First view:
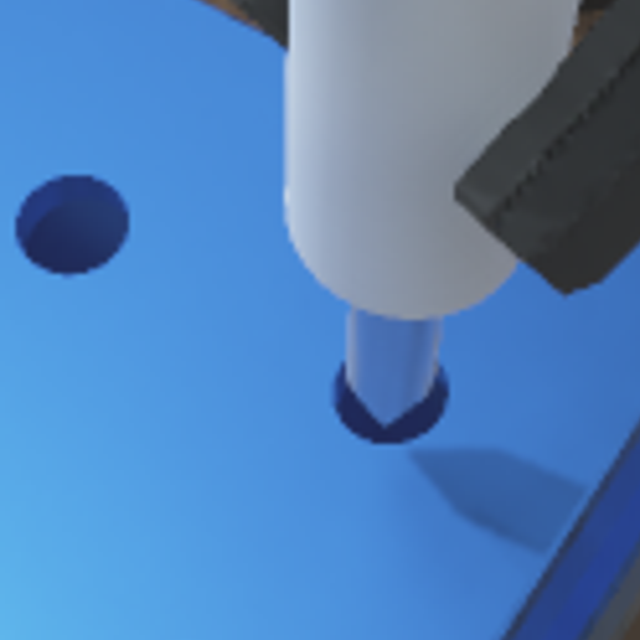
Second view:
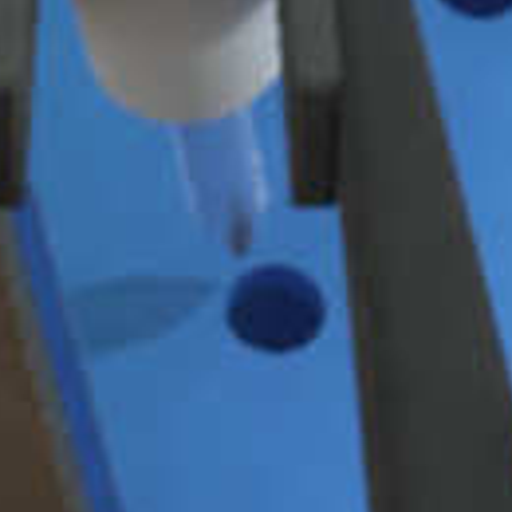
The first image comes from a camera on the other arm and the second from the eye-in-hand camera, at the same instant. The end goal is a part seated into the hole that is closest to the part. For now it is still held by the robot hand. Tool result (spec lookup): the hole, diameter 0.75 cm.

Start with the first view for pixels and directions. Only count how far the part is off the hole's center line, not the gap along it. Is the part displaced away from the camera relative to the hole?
No
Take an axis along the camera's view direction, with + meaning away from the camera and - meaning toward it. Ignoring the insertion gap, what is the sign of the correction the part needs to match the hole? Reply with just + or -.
+
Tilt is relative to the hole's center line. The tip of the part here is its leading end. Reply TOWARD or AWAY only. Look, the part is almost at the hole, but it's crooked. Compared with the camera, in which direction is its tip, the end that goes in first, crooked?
AWAY
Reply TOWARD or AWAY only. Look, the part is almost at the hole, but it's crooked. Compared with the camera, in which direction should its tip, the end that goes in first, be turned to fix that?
TOWARD
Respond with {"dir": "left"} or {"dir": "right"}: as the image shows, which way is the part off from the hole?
{"dir": "left"}
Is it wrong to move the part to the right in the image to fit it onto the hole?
No
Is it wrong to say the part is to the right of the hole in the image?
Yes
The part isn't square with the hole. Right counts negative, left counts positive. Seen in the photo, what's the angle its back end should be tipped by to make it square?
7°
